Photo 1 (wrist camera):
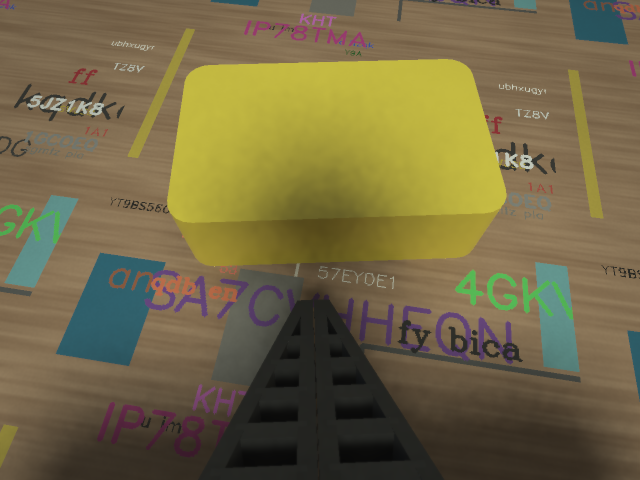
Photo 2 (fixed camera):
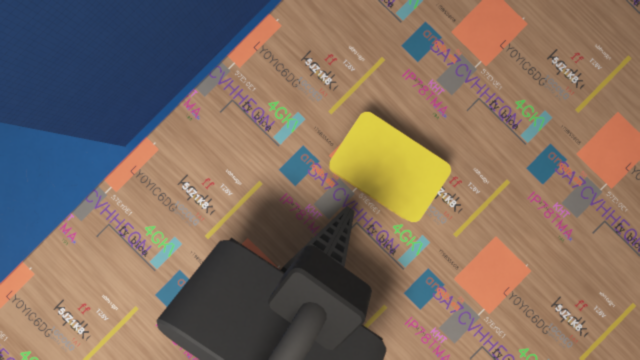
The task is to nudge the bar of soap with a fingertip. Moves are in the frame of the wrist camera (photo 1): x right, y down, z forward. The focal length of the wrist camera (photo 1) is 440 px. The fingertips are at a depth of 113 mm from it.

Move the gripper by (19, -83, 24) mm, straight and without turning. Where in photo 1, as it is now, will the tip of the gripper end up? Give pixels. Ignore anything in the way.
(374, 43)

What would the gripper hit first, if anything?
The bar of soap

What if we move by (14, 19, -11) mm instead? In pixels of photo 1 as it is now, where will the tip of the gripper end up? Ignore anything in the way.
(375, 417)
